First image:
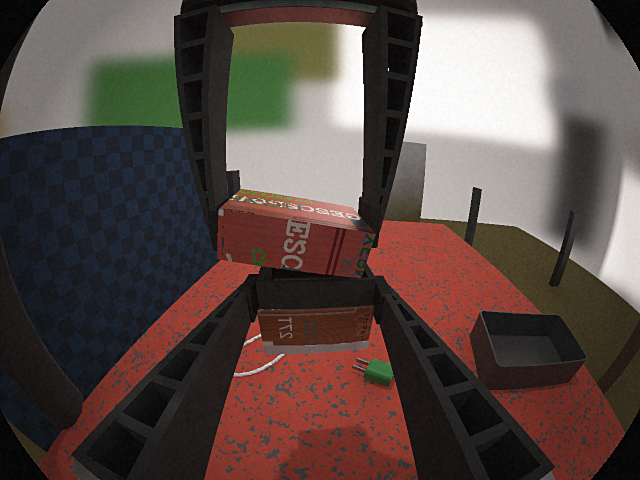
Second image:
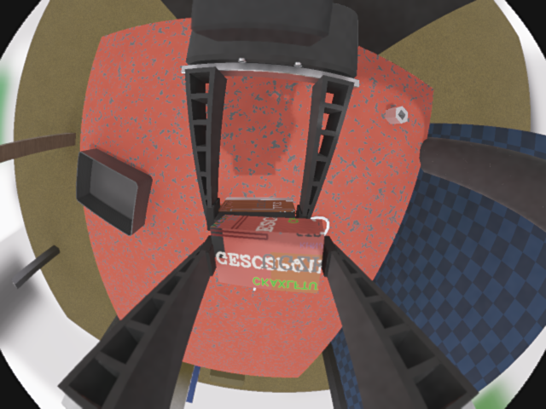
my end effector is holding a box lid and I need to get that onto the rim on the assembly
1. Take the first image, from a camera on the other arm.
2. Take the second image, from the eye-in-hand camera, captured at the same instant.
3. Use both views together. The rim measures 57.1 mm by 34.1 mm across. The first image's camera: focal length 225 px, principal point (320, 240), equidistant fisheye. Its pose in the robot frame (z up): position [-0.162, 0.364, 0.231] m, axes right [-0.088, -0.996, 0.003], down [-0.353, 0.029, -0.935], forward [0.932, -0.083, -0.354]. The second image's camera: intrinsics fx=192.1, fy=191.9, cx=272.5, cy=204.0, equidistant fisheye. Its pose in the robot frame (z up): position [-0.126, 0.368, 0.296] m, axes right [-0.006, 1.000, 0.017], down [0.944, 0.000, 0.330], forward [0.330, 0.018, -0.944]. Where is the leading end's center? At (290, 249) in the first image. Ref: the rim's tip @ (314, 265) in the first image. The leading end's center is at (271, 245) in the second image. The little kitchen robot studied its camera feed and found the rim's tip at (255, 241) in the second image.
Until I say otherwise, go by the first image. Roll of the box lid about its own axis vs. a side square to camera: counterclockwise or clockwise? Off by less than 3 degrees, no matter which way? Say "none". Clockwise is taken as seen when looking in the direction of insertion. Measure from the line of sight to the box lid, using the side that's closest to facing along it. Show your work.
Across its leading end, its midline runs from (228, 240) to (350, 257)
Square to the camera, that would run from (230, 238) to (351, 259)
So it's rolled about 4° counterclockwise
=> Counterclockwise
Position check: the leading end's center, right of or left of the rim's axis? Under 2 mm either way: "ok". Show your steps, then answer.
Leading end at (290, 249), rim at (314, 265)
Gap along the axis ≈ 10.9 mm
Pushed straight on, it lands at (291, 269)
Its miss has a component of 23.0 px left
Scale that way ≈ 1.93 px/mm
Offset = 23.0 / 1.93 = 11.9 mm
=> Left
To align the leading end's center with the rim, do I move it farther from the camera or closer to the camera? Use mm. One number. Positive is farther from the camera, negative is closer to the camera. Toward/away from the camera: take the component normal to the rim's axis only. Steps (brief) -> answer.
The first image: leading end at (290, 249), rim at (314, 265)
The second image: leading end at (271, 245), rim at (255, 241)
Let g be the gap along the axis, d the offset away from the first image's camera, and s the offset to the right in the first image
s ≈ -11.9 mm
In the first image it looks 7.4 mm out along the axis: 0.89 g + 0.46 d + 0.03 s = 7.4
In the second image it looks 0.4 mm out along the axis: 0.51 g + 0.85 d + 0.13 s = 0.4
Solving: g = 10.9 mm, d = -4.3 mm
=> +4.3
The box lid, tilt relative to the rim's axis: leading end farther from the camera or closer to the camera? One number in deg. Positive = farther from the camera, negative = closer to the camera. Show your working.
If it were straight, the box lid would be seen about 67° from end-on
It's seen about 64° from end-on
Its back end leans 67 - 64 = 3° closer to the camera, so its leading end points farther from the camera
=> +3
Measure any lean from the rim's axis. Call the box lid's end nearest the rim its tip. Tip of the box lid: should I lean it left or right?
Right.
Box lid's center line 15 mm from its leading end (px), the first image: (295, 221)
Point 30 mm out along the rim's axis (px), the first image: (315, 209)
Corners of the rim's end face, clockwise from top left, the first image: (265, 252), (359, 250), (376, 278), (255, 282)
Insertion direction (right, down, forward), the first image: [-0.01, 0.94, 0.35]
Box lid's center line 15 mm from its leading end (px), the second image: (267, 256)
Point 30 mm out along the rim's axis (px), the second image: (251, 267)
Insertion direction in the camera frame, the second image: [-0.01, -0.33, 0.94]
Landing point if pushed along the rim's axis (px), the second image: (271, 237)
